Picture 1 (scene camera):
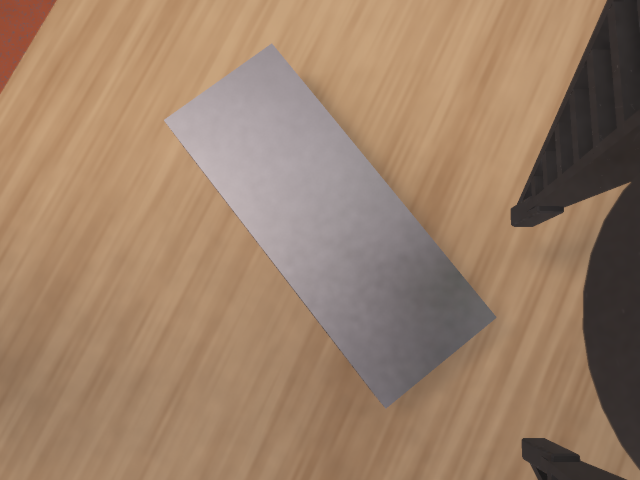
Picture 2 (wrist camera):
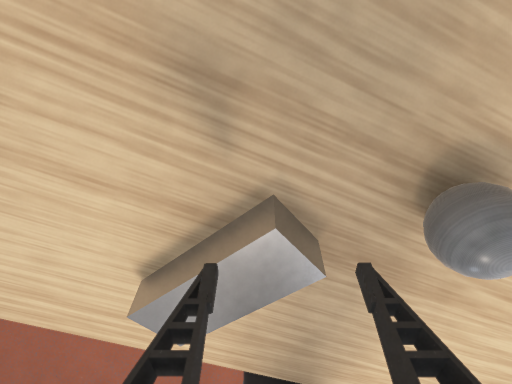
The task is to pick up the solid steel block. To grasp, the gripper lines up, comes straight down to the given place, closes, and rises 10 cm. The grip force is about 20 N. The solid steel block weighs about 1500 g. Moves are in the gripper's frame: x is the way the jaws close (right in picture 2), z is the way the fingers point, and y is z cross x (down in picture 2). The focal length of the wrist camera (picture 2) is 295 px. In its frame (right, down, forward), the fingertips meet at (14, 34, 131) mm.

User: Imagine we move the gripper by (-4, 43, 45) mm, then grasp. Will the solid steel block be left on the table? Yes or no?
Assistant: Yes

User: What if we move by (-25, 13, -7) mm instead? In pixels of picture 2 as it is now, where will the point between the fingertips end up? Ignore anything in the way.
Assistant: (231, 299)

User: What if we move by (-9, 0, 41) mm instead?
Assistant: (265, 210)

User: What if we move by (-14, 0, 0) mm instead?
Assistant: (254, 268)
